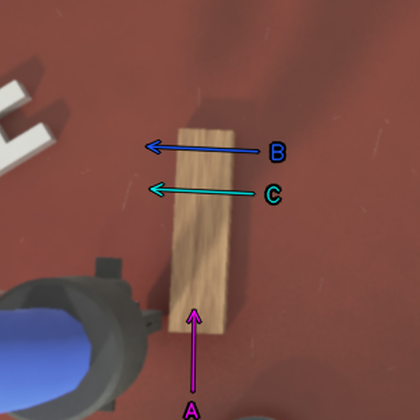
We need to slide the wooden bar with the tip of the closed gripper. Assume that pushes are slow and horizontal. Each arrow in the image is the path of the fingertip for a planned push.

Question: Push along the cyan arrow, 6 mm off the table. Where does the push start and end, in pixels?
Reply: From (253, 193) to (151, 189)

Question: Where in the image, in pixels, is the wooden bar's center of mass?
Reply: (202, 231)

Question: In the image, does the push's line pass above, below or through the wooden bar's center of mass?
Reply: Above it

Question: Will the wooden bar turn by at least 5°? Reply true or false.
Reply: true
